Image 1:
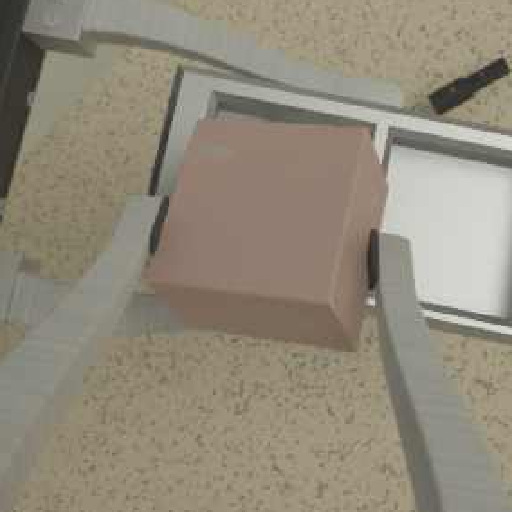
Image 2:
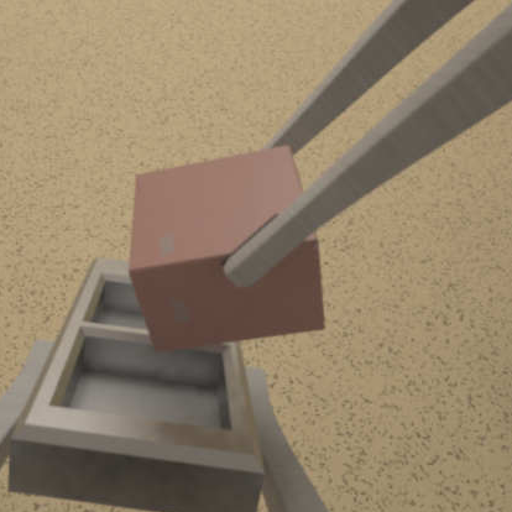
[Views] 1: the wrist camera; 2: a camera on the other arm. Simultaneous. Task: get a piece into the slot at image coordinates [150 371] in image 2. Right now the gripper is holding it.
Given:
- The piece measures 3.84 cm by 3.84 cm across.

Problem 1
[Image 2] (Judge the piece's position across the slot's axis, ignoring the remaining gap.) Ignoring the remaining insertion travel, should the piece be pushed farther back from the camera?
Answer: No.
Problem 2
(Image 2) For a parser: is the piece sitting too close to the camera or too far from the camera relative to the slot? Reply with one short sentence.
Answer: It is too far from the camera.
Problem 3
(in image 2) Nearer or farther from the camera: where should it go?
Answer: nearer
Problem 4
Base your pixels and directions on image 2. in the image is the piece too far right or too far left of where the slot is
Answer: too far right
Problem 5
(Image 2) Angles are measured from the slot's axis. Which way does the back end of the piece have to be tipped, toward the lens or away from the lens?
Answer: Away from the lens
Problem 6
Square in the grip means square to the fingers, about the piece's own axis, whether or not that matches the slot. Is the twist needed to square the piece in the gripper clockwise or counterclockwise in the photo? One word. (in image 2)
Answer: counterclockwise
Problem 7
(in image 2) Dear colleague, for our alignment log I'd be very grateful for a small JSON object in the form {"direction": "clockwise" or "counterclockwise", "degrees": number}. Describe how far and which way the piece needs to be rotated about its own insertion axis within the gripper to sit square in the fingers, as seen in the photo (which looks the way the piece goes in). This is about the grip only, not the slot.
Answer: {"direction": "counterclockwise", "degrees": 5.8}
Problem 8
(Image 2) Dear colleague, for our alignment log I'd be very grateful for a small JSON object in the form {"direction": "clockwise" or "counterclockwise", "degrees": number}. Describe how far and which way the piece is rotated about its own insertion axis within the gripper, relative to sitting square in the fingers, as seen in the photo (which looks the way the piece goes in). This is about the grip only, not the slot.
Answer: {"direction": "clockwise", "degrees": 5.8}
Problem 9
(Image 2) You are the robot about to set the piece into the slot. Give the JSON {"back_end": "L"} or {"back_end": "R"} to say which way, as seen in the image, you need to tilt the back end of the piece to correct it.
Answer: {"back_end": "R"}
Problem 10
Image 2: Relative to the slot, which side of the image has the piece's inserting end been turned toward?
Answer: Right
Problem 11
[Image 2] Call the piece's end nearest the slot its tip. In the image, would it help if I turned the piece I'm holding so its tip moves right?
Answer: No
